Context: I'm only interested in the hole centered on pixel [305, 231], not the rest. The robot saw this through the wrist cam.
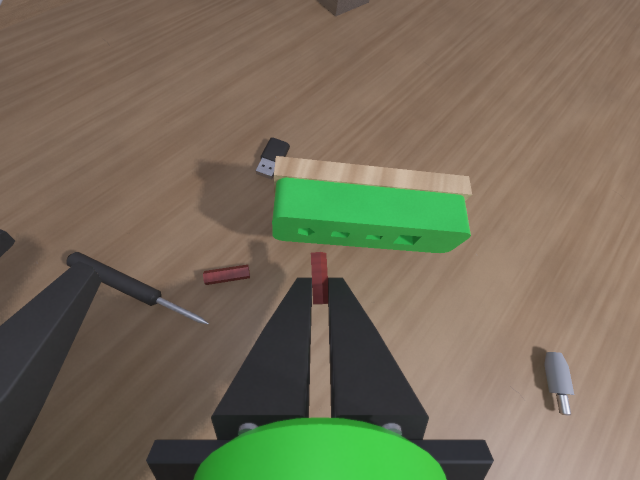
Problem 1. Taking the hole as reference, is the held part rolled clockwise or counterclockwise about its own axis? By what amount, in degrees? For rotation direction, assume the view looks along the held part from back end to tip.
Hard to tell from this view: somewhere between 18° clockwise and 11° counterclockwise. A closer look or another angle would help.
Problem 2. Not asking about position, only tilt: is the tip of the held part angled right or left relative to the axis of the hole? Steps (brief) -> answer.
Tip at (317, 253)
20 mm back along its center line: (319, 292)
If it were straight, that would be at (316, 291)
The difference has a component of 3.8 px right
At about 2.0 px/mm, that's 3.8 / 2.0 = 1.9 mm
Its back end leans asin(1.9 / 20) = 5° that way, so its tip points left
Answer: Left
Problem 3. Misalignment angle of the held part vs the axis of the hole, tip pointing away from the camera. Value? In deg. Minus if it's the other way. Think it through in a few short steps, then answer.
If it were straight, the held part would be seen about 69° from end-on
It's seen about 80° from end-on
Its back end leans 80 - 69 = 11° farther from the camera, so its tip points closer to the camera
Answer: -11
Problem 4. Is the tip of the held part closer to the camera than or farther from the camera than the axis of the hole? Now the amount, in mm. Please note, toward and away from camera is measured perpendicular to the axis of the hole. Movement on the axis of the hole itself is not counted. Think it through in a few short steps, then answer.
Tip at (317, 253), hole at (305, 231)
Gap along the axis ≈ 9.7 mm
Pushed straight in, it lands at (318, 236)
Its miss has a component of 3.9 px farther from the camera
Scale that way ≈ 0.78 px/mm
Offset = 3.9 / 0.78 = 5.0 mm
Answer: 5.0 mm farther
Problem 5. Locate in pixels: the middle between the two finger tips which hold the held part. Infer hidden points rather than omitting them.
(319, 282)
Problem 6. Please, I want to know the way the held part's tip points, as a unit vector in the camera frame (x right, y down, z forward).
[-0.05, -0.97, 0.22]
